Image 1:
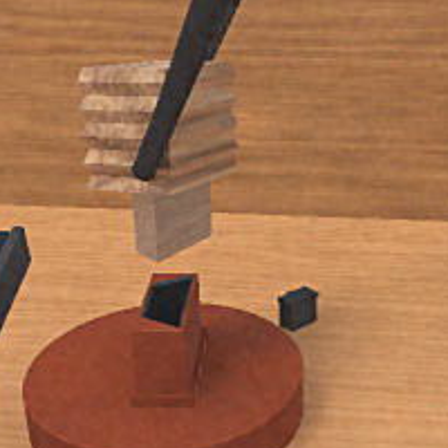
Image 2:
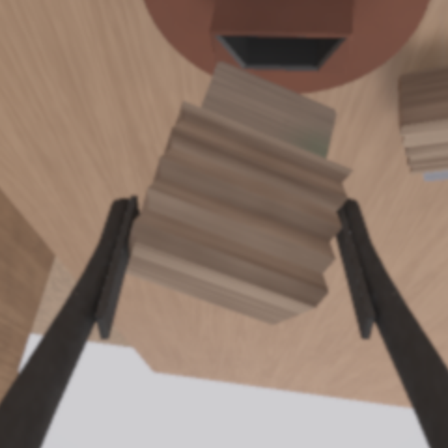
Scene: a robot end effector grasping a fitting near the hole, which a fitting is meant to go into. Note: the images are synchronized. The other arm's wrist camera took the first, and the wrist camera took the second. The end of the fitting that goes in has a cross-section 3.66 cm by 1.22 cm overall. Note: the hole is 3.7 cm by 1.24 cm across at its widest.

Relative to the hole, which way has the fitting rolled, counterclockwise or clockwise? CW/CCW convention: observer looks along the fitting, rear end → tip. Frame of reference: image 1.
Clockwise

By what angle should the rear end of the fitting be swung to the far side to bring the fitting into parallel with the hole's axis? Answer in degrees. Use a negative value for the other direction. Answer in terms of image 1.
-8

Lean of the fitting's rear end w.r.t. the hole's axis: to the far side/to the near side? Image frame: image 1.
Far side

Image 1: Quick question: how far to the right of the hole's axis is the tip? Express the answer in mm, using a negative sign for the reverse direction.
3
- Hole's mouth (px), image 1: [166, 299]
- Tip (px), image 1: [170, 247]
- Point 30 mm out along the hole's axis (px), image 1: [160, 218]
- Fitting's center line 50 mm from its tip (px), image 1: [162, 96]
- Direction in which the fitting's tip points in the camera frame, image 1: [0.01, 0.96, 0.27]
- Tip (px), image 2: [272, 96]
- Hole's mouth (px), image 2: [279, 54]
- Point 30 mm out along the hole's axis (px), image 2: [270, 131]
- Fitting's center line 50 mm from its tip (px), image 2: [224, 251]
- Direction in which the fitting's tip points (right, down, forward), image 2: [0.27, -0.87, 0.42]
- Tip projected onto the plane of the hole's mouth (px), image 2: [278, 47]
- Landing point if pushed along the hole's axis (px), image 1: [174, 298]

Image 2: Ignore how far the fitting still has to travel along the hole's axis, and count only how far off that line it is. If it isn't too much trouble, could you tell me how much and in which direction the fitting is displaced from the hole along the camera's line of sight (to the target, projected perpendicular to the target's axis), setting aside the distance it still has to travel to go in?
3 mm toward the camera
